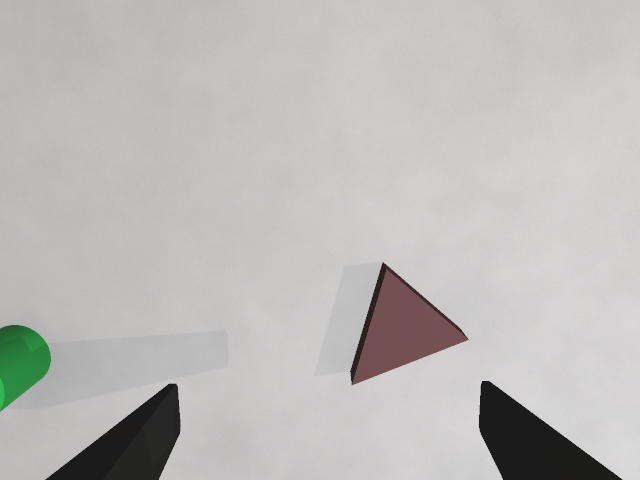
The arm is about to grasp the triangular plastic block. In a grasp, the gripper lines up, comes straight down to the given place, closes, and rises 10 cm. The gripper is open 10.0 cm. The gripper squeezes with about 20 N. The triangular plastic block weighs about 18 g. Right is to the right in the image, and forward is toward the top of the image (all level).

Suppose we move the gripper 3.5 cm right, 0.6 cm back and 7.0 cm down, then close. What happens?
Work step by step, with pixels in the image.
Open fingertips: (296, 341) and (504, 339)
Their height above the table: 0.7 cm
Way in: clear.
The fingers overlap it by 0.8 cm from their tips.
Width at the pads: 5.1 cm
Once gripped, the pads press on it about 10° from head-on.
Weight: about 18 g
Center of mass: (399, 326), 0.8 cm horizontally from the middle of where it's gripped
The pads can hold that.
Answer: It's held firmly, and lifts cleanly.

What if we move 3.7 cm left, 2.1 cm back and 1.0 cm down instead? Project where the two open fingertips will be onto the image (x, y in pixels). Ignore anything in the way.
(88, 444) and (363, 443)

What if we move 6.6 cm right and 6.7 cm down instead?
(361, 332) and (575, 330)
